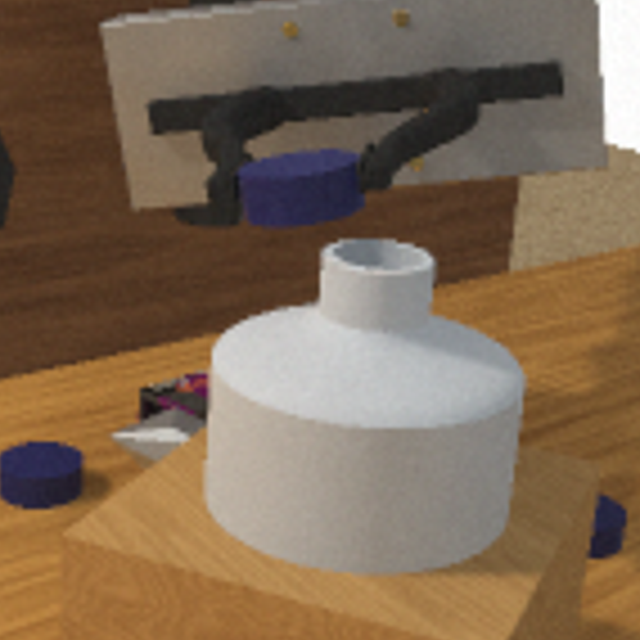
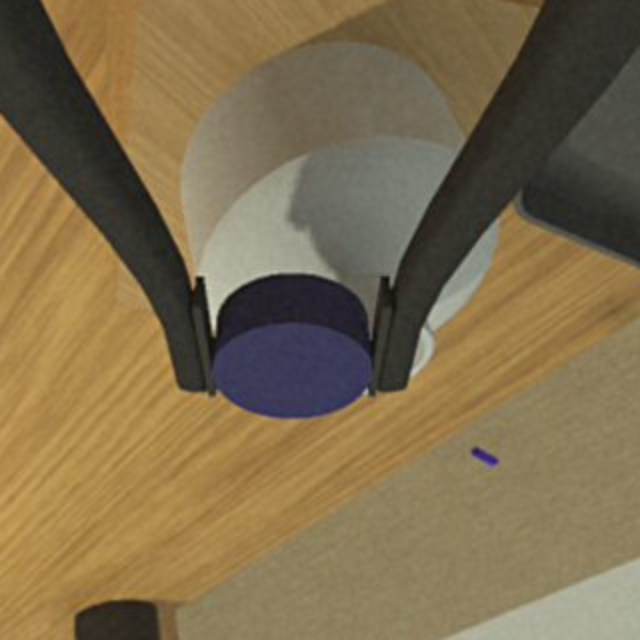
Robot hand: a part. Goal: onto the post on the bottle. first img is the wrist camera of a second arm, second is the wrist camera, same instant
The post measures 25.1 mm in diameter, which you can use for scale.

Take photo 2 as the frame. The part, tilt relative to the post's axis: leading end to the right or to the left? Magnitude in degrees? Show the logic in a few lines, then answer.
Leading end at (292, 326)
10 mm back along its center line: (292, 369)
If it were straight, that would be at (303, 368)
The difference has a component of 11.1 px to the left
At about 5.61 px/mm, that's 11.1 / 5.61 = 2.0 mm
Its tail end leans asin(2.0 / 10) = 12° that way, so its leading end points to the right
So: Right, 12°
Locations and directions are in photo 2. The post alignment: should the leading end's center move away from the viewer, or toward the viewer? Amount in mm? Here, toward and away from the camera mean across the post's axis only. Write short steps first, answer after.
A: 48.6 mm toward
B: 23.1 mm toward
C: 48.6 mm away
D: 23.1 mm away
Photo 2: leading end at (292, 326), post at (378, 360)
Photo 1: leading end at (305, 211), post at (379, 255)
Let g be the gap along the axis, d the offset away from photo 2's camera, and s the offset to the right in photo 2
s ≈ -14.3 mm
In photo 2 it looks -11.2 mm out along the axis: 0.82 g + 0.57 d + 0.03 s = -11.2
In photo 1 it looks 8.6 mm out along the axis: 0.96 g - 0.28 d + 0.05 s = 8.6
Solving: g = 3.0 mm, d = -23.1 mm
So: D
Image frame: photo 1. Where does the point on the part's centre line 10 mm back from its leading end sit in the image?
(299, 169)
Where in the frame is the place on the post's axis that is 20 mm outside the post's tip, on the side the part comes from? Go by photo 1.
(387, 166)
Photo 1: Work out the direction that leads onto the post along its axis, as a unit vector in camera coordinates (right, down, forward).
[-0.10, 0.94, 0.33]
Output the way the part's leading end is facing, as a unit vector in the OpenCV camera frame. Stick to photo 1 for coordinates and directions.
[0.11, 0.94, 0.32]
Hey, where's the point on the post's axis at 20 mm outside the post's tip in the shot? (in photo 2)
(405, 438)
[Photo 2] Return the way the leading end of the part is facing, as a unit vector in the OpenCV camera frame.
[0.01, -0.86, 0.51]
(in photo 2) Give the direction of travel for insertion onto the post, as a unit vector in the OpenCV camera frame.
[-0.19, -0.84, 0.51]
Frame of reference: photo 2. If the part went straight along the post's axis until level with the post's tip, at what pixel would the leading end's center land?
(289, 314)
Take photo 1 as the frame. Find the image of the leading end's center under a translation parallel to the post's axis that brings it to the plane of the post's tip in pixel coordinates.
(304, 223)
